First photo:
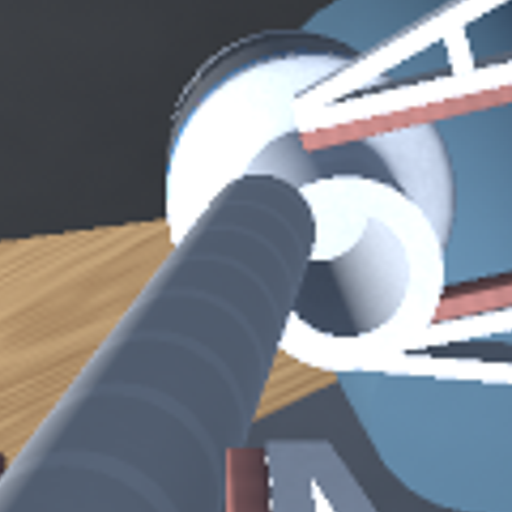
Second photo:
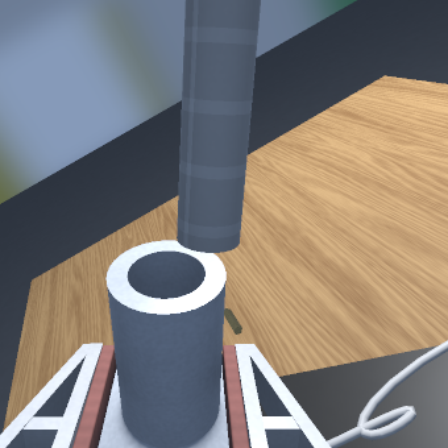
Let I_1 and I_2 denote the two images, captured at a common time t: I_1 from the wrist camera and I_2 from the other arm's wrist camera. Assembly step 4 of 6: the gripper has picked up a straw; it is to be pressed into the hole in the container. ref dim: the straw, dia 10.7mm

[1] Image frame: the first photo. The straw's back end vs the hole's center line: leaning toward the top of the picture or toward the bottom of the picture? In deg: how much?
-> 0°
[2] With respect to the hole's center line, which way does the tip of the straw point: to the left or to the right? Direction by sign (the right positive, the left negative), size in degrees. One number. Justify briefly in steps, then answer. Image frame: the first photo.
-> Tip at (259, 230)
50 mm back along its center line: (159, 415)
If it were straight, that would be at (305, 416)
The difference has a component of 145.0 px to the left
At about 16.67 px/mm, that's 145.0 / 16.67 = 8.7 mm
Its back end leans asin(8.7 / 50) = 10° that way, so its tip points to the right
So: 10
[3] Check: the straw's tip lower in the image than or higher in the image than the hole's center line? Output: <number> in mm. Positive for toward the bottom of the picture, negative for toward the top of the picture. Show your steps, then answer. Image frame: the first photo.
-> Tip at (259, 230), hole at (345, 274)
Gap along the axis ≈ 1.9 mm
Pushed straight in, it lands at (258, 225)
Its miss has a component of 49.0 px toward the top of the picture
Scale that way ≈ 10.29 px/mm
Offset = 49.0 / 10.29 = 4.8 mm
So: -4.8
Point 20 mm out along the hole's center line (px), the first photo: (373, 335)
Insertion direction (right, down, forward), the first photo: [-0.02, -0.06, 1.00]
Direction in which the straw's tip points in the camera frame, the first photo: [0.15, -0.07, 0.99]
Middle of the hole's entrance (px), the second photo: (166, 273)
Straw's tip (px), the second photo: (208, 239)
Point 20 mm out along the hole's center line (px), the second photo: (162, 155)
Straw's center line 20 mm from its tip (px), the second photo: (215, 121)
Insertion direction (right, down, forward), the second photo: [-0.01, 0.87, 0.49]
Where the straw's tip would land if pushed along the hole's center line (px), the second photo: (208, 248)
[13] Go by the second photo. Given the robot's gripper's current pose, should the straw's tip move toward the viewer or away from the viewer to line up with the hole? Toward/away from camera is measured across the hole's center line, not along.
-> Toward
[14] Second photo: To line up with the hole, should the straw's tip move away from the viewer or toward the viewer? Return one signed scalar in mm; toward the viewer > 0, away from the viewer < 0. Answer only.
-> 6.8
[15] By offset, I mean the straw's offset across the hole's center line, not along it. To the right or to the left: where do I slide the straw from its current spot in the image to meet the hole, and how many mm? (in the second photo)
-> To the left, 6.9 mm
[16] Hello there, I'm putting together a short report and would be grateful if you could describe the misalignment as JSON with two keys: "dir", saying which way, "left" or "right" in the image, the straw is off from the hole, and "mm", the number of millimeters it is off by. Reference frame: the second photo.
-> {"dir": "right", "mm": 6.9}
